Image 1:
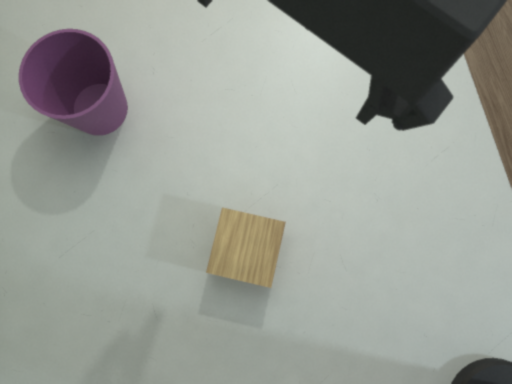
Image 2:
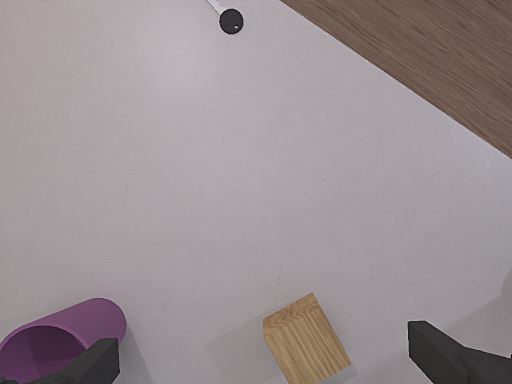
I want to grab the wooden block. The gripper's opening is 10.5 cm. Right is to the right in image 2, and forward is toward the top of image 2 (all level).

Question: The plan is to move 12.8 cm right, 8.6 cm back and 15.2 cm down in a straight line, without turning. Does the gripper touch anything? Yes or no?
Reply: No
